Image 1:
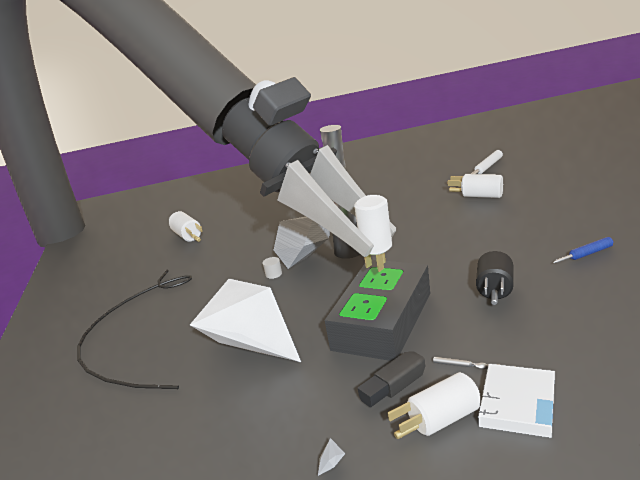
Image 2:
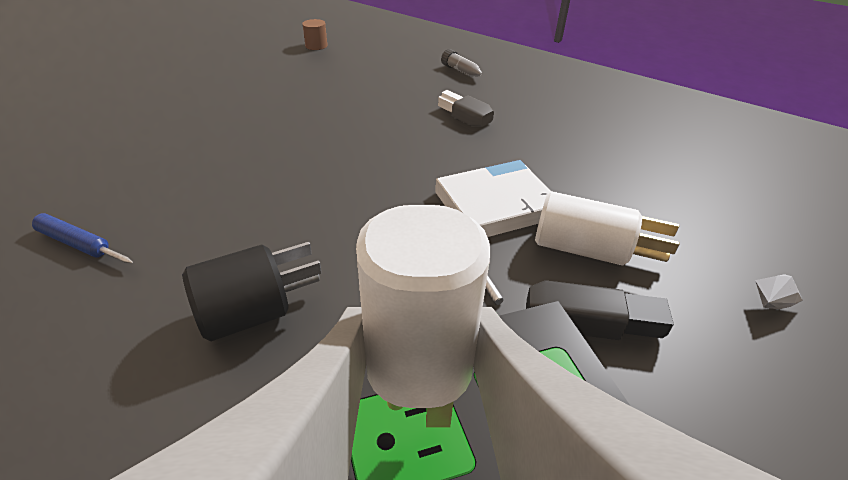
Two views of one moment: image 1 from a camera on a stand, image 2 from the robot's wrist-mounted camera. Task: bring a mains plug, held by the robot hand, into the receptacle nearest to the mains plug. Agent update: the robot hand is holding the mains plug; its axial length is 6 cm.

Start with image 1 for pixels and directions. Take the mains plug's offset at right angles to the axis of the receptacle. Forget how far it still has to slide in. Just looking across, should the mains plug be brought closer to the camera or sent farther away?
farther away
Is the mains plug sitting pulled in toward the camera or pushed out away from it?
Pulled in toward the camera, 3.5 mm.
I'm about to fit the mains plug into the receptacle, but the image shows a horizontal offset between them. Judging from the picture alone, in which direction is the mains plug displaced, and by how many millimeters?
Left, 0.8 mm.
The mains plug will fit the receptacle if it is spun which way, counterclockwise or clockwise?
counterclockwise
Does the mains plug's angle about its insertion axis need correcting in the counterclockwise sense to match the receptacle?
Yes.
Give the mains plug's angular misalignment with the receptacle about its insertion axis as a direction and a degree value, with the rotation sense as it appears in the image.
clockwise 17 deg
